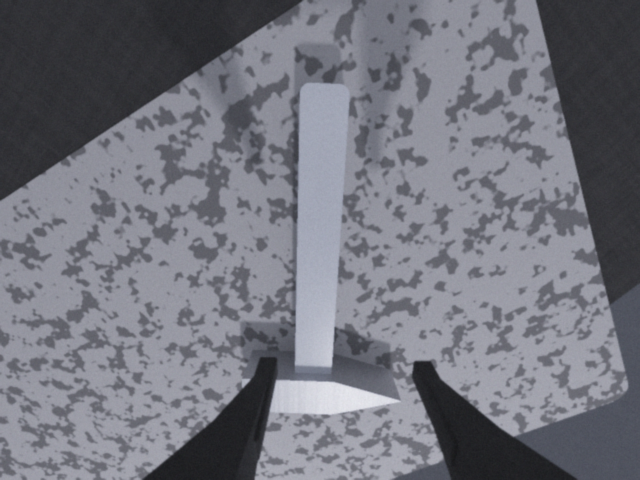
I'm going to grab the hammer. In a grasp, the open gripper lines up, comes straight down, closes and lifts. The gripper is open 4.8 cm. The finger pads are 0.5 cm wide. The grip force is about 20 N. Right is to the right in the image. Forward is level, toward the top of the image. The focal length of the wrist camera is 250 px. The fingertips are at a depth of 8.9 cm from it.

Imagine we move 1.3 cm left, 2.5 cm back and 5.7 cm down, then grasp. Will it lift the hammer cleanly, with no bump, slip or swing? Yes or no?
Yes
